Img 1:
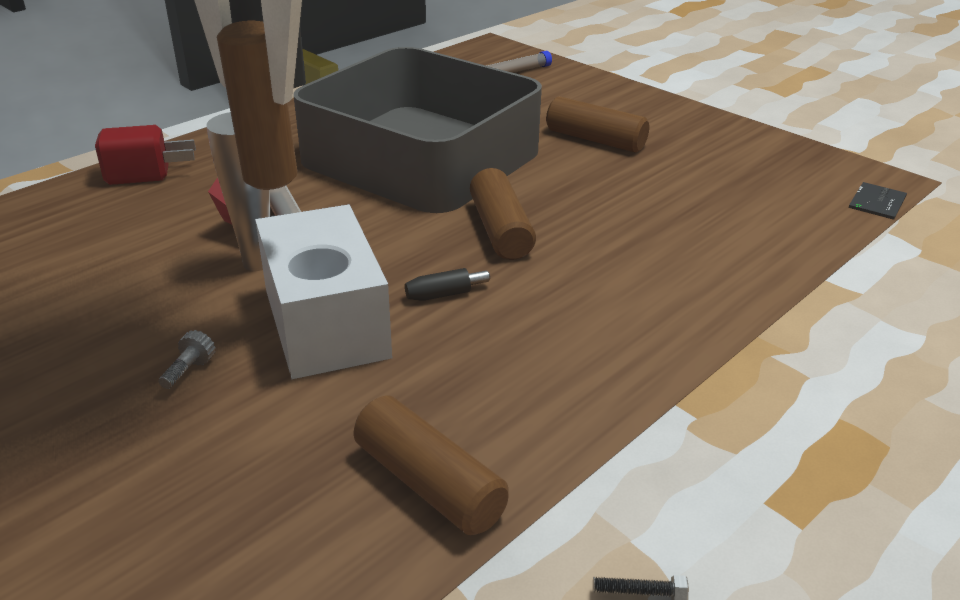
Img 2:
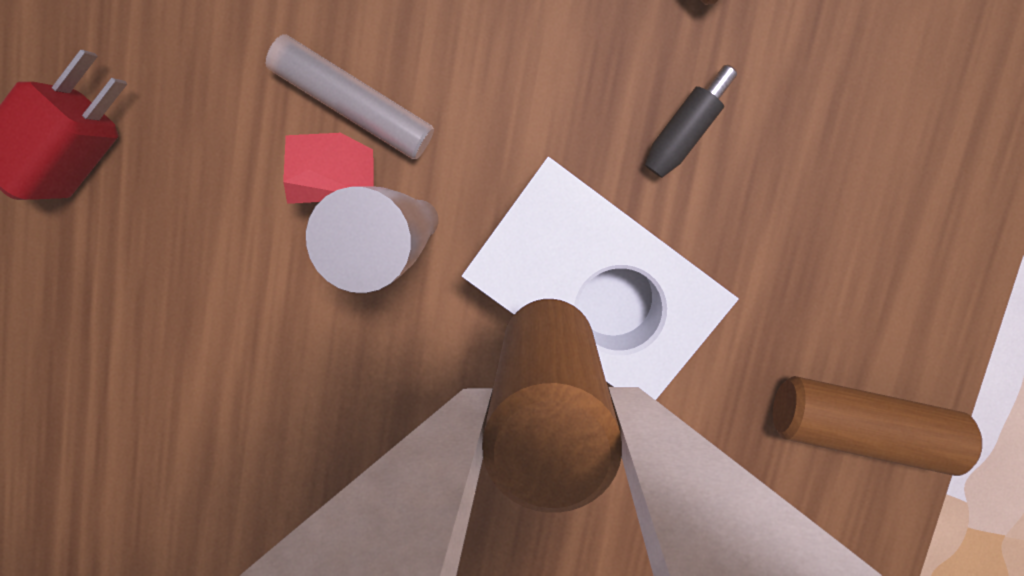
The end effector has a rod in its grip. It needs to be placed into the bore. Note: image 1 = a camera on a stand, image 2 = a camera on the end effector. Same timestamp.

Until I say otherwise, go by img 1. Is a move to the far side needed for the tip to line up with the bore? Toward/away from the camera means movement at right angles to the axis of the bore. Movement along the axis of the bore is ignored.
No

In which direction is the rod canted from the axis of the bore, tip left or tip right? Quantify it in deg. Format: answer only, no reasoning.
1° right

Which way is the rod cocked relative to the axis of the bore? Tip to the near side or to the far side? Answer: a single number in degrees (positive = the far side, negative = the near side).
2
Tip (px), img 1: [270, 178]
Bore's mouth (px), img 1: [318, 261]
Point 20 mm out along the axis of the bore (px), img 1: [313, 219]
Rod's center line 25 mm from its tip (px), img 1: [261, 122]
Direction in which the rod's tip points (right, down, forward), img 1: [0.01, 0.80, 0.60]
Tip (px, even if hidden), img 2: [548, 339]
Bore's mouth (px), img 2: [620, 310]
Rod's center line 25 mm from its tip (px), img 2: [549, 373]
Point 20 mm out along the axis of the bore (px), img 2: [628, 326]
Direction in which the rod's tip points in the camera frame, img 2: [0.05, -0.21, 0.98]
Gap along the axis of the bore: 32.3 mm
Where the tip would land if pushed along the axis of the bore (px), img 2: [548, 312]
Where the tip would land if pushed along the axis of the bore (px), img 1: [280, 247]

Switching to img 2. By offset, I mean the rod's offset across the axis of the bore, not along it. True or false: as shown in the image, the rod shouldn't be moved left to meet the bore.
True

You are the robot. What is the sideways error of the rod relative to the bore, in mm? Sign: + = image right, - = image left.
-21.0 mm

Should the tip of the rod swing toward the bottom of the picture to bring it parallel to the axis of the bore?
Yes

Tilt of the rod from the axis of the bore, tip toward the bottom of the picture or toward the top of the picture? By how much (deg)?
2° up
